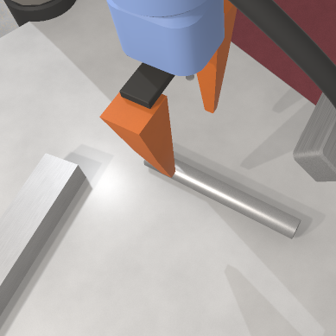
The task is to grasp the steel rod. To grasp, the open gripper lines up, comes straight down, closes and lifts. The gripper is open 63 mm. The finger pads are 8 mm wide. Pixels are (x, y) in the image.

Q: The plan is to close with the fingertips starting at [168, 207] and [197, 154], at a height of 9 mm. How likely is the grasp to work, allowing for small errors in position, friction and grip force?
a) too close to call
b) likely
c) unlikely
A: a
